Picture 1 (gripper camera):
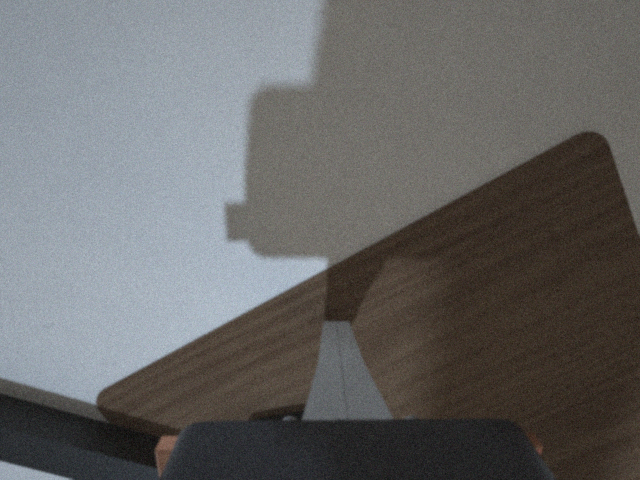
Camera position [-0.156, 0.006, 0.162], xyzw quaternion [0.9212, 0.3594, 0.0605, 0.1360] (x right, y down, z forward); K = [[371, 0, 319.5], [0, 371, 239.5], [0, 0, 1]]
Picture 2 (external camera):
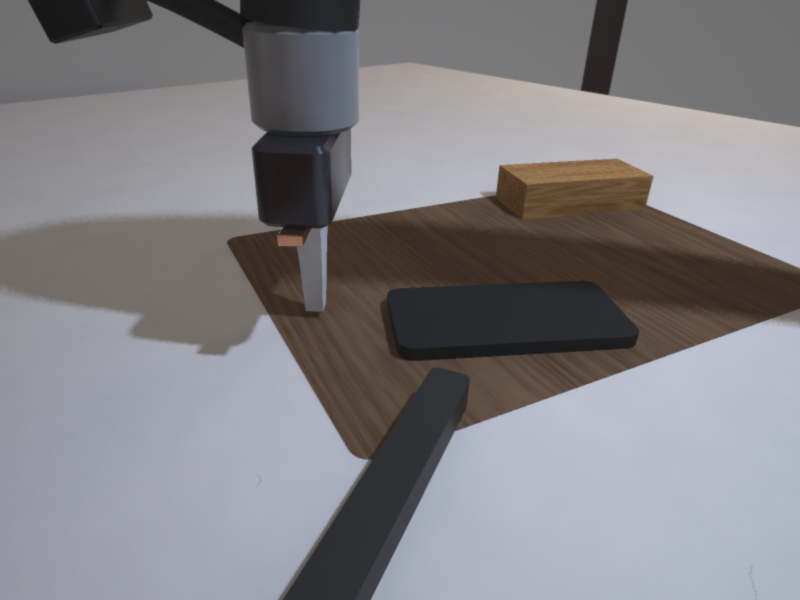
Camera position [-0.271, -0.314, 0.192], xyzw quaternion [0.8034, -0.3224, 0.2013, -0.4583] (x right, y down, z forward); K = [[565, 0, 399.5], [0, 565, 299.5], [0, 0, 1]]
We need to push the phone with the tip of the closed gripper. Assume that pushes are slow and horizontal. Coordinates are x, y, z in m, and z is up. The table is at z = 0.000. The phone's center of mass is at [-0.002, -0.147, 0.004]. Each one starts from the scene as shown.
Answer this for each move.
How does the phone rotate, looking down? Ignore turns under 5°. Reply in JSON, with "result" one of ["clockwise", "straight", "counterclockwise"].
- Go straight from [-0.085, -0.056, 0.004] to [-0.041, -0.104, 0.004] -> {"result": "straight"}
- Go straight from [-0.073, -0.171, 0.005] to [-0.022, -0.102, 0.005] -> {"result": "clockwise"}
